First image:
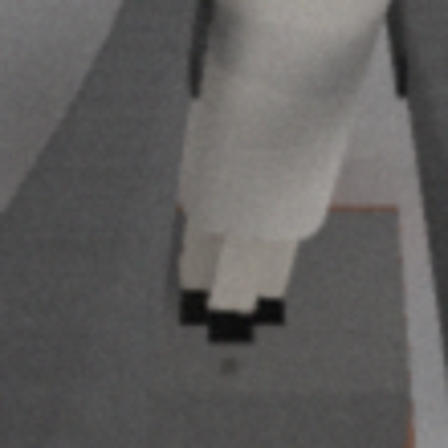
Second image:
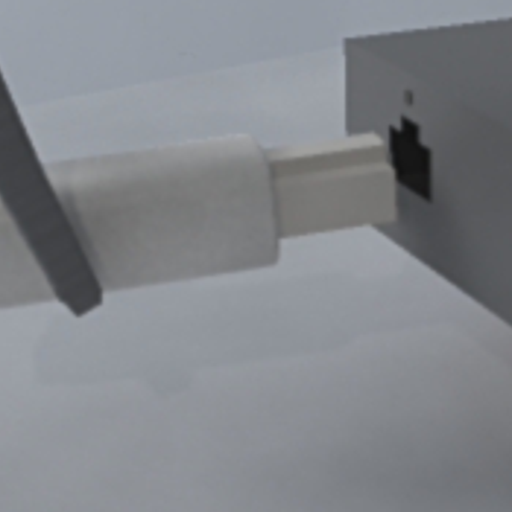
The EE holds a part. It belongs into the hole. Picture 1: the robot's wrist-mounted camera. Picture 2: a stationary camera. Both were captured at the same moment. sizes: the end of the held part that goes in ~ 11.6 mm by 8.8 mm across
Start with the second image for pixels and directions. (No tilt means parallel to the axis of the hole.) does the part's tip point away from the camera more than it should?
no

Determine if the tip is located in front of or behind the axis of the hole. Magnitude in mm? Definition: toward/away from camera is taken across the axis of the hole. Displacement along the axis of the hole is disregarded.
0.6 mm behind
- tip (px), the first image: (231, 269)
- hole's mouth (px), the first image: (232, 299)
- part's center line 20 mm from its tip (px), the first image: (259, 154)
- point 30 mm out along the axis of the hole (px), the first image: (221, 135)
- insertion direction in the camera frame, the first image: [0.02, 0.74, 0.67]
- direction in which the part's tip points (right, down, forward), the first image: [-0.16, 0.77, 0.61]
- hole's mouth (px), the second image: (410, 163)
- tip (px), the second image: (384, 180)
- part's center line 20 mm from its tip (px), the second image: (224, 204)
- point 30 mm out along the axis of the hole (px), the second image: (179, 198)
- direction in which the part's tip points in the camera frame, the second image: [0.97, -0.15, 0.19]
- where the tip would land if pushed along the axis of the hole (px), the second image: (410, 176)
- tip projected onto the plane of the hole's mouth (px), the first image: (232, 286)

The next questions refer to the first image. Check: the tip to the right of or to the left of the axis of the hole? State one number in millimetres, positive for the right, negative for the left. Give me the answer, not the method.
+0.2
